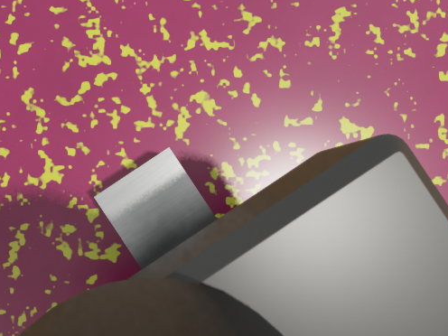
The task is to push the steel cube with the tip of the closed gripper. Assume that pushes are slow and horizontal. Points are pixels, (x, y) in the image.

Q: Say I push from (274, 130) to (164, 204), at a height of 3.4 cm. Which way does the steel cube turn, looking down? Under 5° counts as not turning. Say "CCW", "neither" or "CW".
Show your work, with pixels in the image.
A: In the image, it goes mostly left.
The center of mass is at (159, 207).
The push's line passes through the center of mass.
Pushing left, through the center of mass, slides it with almost no turn.
Answer: neither
